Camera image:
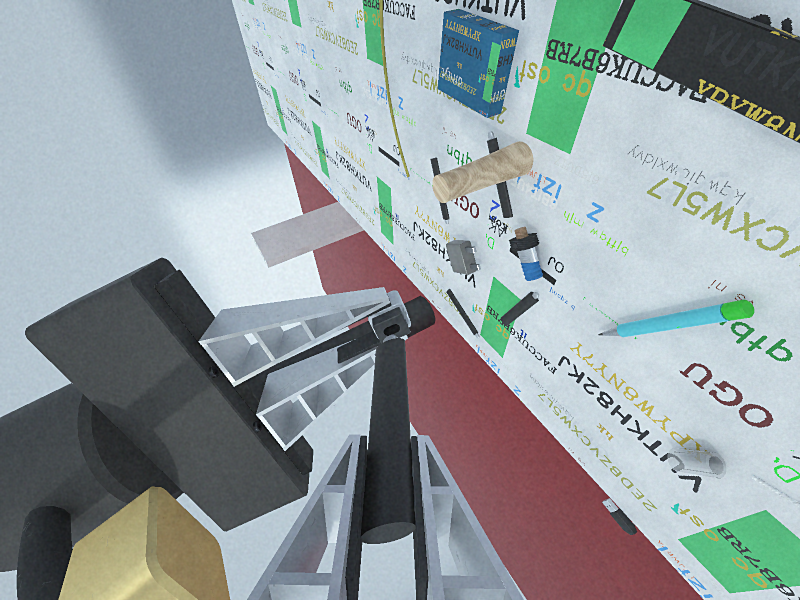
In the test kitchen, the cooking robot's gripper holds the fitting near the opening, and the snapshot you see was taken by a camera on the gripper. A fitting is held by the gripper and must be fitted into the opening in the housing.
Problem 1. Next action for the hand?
Tilt the fitting's rear end 6.8° to the right, pivoting on its leading end. Shift the fitting 1 mm to the right. Then slide it straight in.
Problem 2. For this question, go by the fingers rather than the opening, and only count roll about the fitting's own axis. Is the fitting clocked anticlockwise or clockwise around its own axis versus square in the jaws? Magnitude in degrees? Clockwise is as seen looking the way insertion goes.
Anticlockwise, 24.7°
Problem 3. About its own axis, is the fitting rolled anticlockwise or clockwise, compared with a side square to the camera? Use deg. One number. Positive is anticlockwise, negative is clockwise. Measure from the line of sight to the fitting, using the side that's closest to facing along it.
25.4
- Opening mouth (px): (391, 330)
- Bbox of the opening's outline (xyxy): [383, 324, 400, 335]
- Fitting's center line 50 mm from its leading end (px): (389, 426)
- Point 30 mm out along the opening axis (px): (401, 369)
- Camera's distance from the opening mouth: 15.6 cm
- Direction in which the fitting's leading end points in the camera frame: [0.02, -0.41, 0.91]
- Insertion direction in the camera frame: [-0.10, -0.39, 0.92]
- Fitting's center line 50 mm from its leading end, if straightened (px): (409, 422)
